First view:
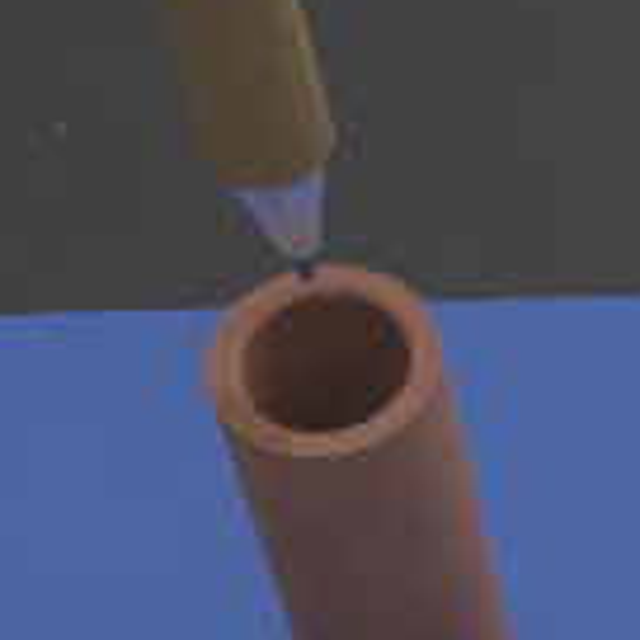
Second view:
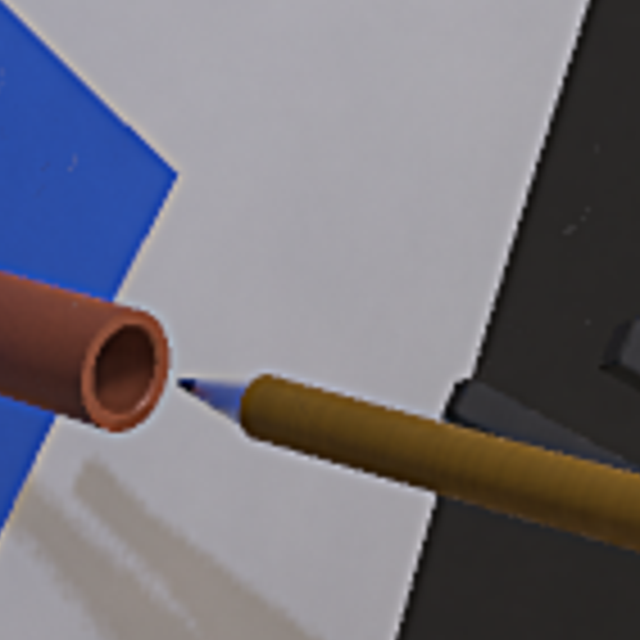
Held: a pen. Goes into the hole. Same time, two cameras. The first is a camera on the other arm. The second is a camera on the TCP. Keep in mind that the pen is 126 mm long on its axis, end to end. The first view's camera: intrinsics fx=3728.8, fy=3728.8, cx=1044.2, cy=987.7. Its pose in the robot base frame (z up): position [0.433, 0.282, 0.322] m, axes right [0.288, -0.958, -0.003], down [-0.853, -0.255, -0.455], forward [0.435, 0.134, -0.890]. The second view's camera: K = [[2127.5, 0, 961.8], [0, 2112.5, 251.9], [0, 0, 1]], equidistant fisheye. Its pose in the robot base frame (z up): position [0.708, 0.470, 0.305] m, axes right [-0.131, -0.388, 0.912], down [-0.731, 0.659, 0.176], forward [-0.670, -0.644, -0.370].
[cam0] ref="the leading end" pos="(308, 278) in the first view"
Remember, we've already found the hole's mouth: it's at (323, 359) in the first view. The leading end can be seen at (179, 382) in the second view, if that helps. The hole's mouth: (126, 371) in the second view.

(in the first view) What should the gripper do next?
It's lined up and straight, so guide it straight in.
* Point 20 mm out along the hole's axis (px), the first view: (262, 148)
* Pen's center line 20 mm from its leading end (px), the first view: (244, 53)
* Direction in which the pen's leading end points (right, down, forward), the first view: [0.00, 0.46, 0.89]
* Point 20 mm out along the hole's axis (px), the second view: (252, 408)
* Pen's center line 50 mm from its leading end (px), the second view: (536, 484)
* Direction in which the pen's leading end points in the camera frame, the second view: [-0.91, -0.18, 0.37]
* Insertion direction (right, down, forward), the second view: [-0.91, -0.18, 0.37]
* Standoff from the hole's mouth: 8.2 mm
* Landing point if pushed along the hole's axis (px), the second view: (129, 367)
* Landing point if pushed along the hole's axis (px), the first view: (332, 361)
